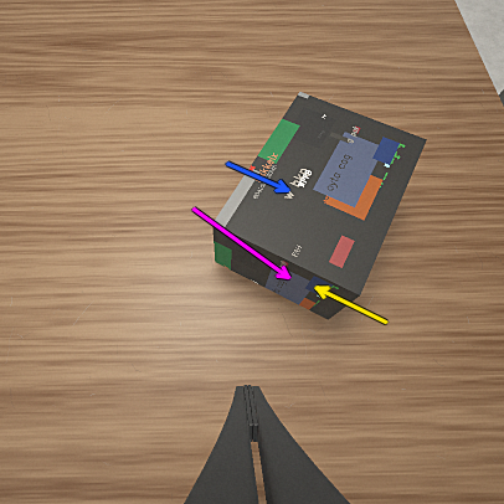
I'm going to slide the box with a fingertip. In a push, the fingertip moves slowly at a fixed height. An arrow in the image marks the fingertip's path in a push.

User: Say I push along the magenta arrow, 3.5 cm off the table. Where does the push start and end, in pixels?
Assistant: From (194, 209) to (288, 277)

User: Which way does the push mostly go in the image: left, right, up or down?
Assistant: right

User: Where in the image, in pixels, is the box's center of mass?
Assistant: (313, 205)

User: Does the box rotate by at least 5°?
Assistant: Yes
